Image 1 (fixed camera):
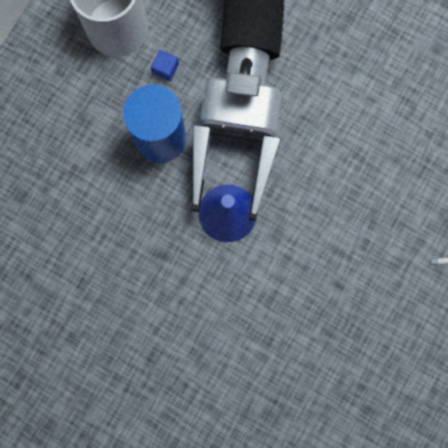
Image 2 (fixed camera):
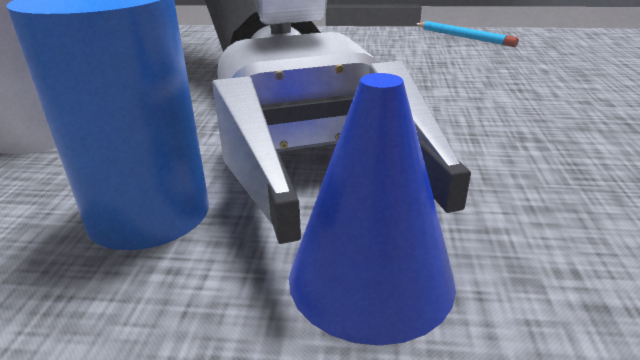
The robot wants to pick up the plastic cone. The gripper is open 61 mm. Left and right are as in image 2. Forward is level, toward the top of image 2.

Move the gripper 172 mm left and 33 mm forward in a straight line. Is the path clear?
No
